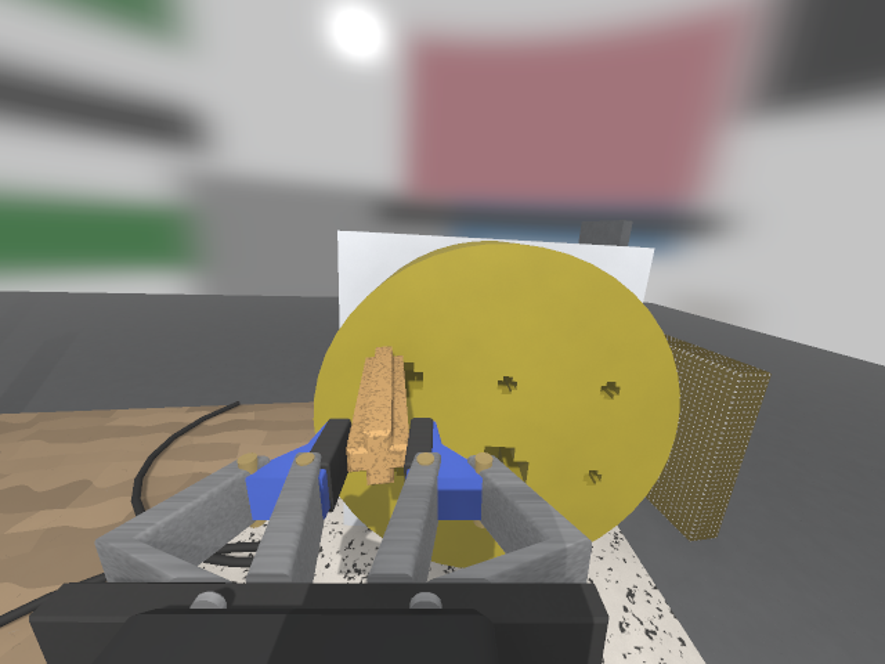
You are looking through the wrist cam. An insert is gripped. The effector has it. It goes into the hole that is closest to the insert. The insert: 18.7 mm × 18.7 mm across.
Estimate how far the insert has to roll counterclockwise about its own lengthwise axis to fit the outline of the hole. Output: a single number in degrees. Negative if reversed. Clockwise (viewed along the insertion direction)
-3
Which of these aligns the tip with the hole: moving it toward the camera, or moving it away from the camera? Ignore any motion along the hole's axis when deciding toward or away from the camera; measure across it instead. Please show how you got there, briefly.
Tip at [385, 363], hole at [403, 380]
Gap along the axis ≈ 5.7 mm
Pushed straight in, it lands at [386, 358]
Its miss has a component of 15.1 px toward the camera
Scale that way ≈ 1.72 px/mm
Offset = 15.1 / 1.72 = 8.8 mm
So: away
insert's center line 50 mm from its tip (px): [381, 414]
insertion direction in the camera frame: [0.00, -0.25, 0.97]
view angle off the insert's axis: 22°
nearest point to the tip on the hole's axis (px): [402, 384]
